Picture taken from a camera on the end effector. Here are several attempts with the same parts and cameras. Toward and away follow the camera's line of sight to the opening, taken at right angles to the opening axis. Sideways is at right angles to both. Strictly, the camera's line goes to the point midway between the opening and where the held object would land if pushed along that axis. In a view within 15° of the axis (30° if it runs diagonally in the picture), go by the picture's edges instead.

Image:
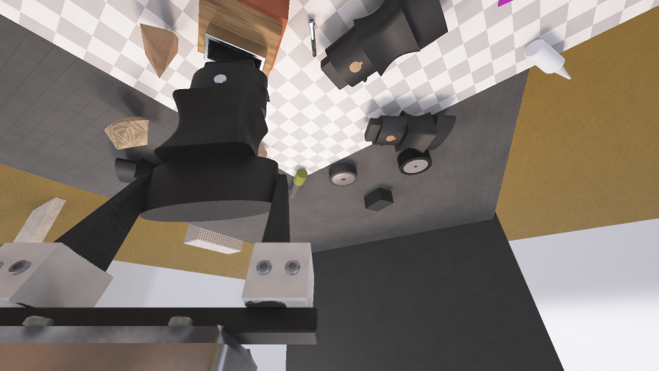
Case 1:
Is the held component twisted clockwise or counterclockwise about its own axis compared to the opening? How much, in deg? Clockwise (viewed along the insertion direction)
27 degrees counterclockwise

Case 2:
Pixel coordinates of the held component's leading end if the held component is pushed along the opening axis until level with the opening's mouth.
(234, 62)

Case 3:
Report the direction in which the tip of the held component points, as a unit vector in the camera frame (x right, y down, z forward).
[-0.10, -0.87, 0.47]

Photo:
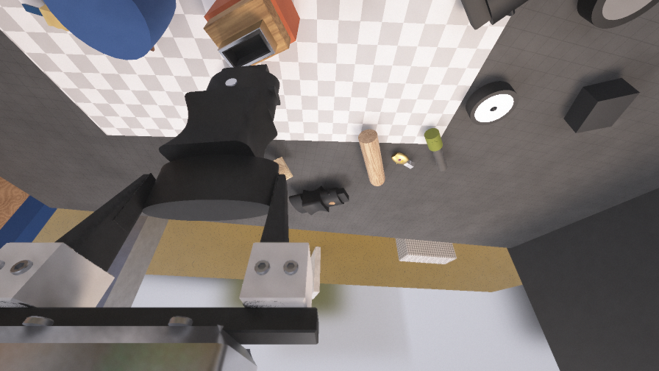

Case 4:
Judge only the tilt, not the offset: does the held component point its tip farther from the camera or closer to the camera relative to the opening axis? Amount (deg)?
2 degrees closer

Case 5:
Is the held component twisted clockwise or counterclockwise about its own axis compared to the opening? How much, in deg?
18 degrees clockwise

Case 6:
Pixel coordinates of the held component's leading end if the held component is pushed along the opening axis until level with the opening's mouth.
(254, 57)

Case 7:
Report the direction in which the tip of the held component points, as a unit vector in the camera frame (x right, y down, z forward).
[0.00, -0.85, 0.52]

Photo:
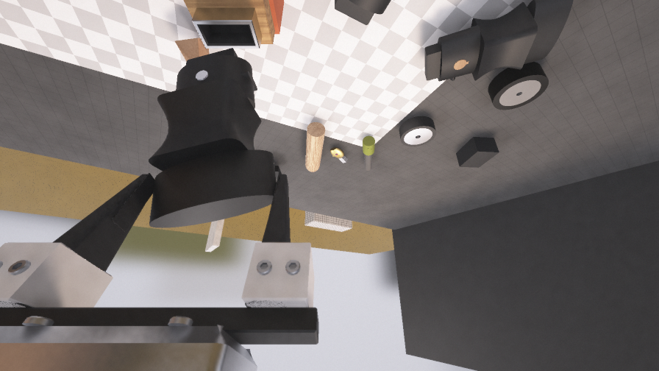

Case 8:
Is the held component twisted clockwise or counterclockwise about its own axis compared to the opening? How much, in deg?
8 degrees counterclockwise

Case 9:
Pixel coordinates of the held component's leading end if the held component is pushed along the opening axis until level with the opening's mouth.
(220, 44)

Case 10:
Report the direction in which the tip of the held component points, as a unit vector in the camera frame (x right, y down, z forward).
[-0.19, -0.89, 0.41]

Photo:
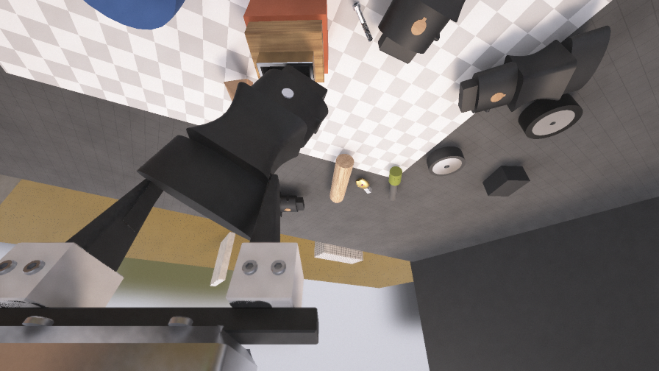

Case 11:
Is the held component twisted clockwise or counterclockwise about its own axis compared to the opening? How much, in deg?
20 degrees clockwise

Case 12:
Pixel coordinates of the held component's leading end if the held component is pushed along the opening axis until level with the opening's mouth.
(307, 76)

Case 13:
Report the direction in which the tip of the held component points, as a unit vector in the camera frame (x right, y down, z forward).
[0.44, -0.76, 0.48]

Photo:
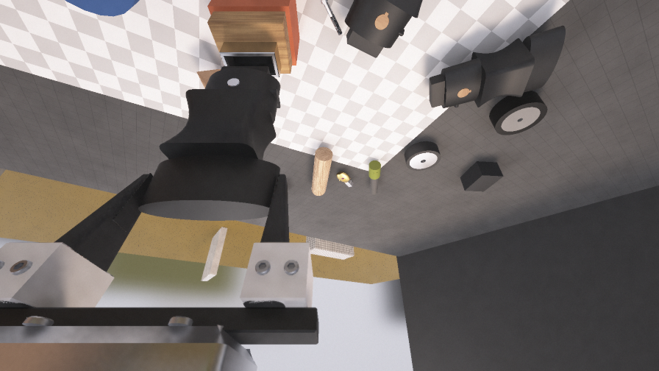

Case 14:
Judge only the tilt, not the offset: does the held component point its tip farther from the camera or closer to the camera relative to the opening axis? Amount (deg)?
0 degrees

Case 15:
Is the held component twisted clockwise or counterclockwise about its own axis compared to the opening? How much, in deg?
0 degrees

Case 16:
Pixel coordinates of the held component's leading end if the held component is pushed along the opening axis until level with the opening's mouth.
(250, 65)

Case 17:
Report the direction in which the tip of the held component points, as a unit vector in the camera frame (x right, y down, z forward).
[0.00, -0.85, 0.52]

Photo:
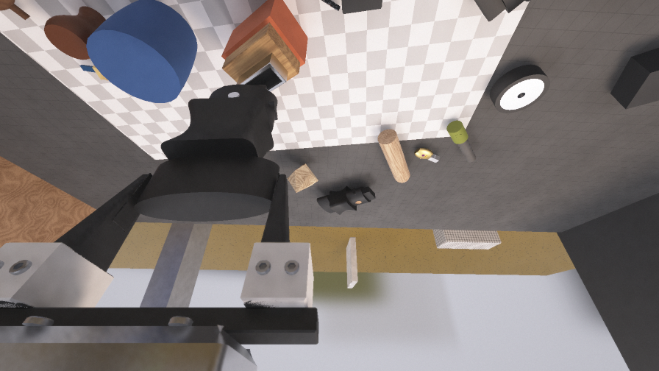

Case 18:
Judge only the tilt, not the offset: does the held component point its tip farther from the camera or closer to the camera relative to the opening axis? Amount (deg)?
9 degrees farther

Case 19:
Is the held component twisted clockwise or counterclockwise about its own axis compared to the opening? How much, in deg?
32 degrees clockwise

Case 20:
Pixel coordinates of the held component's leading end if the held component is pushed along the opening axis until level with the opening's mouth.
(251, 78)

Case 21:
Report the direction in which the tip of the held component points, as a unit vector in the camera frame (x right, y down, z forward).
[-0.05, -0.76, 0.65]

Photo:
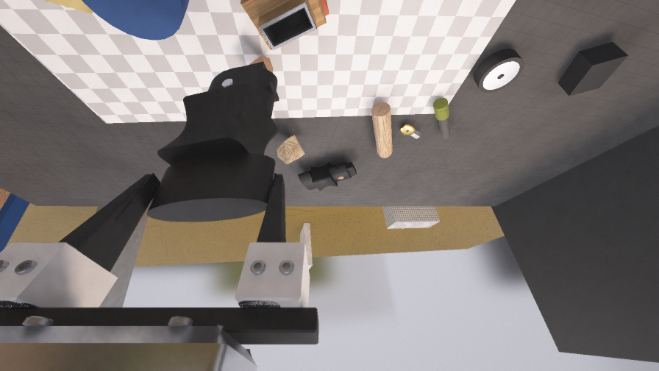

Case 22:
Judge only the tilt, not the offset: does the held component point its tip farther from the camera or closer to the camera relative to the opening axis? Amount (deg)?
1 degree farther

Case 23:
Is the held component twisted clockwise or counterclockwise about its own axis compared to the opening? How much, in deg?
9 degrees clockwise

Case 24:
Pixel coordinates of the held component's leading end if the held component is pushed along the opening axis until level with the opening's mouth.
(250, 46)

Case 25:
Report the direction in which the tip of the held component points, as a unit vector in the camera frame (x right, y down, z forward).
[0.00, -0.85, 0.52]

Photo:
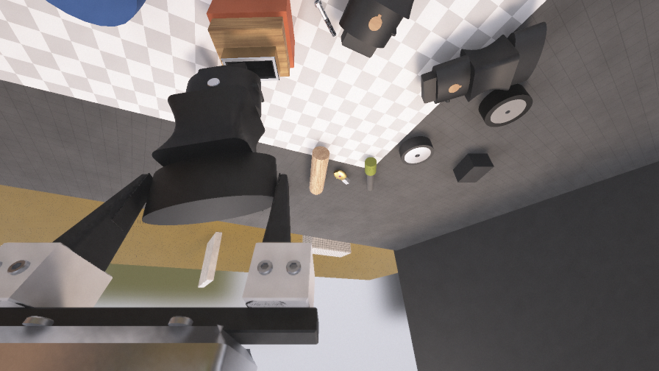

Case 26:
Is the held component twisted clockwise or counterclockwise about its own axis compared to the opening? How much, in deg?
3 degrees counterclockwise

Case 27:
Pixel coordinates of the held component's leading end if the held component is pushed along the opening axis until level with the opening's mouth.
(228, 63)

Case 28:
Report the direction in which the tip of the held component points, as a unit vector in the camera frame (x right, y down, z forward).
[-0.16, -0.85, 0.50]
